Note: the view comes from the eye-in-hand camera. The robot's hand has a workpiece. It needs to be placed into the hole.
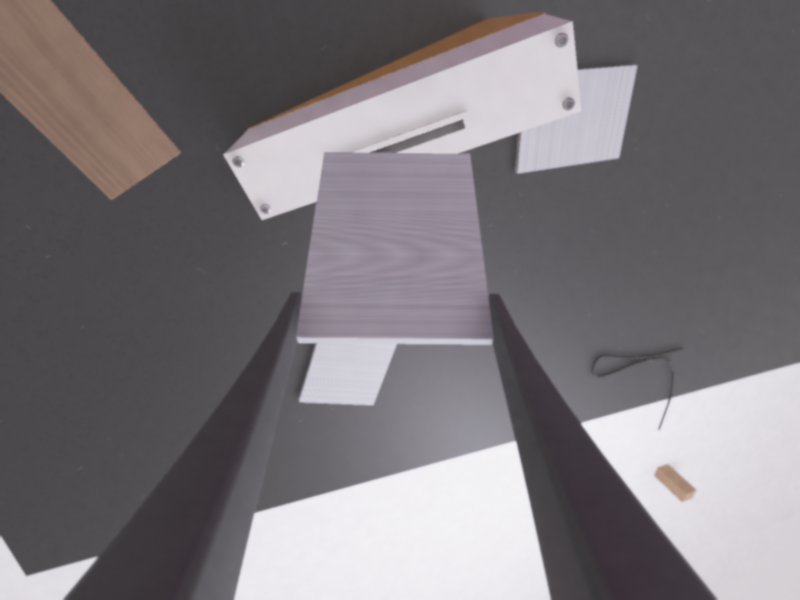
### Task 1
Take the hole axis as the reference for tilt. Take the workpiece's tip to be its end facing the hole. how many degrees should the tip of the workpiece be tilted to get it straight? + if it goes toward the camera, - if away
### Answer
-20°
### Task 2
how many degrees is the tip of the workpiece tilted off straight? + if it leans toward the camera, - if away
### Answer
+20°
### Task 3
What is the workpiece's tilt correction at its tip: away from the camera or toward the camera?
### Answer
The tip needs 20° away from the camera.
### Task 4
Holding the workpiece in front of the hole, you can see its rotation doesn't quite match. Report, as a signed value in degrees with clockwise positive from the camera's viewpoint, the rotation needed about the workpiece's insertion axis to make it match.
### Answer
-20 degrees
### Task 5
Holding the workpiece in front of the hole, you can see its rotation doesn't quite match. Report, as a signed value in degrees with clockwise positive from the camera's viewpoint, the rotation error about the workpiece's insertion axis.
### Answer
+20 degrees
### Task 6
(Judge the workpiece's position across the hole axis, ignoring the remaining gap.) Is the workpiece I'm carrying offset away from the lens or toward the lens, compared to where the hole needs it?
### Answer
It's offset toward the lens.
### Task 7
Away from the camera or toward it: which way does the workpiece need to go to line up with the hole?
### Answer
away
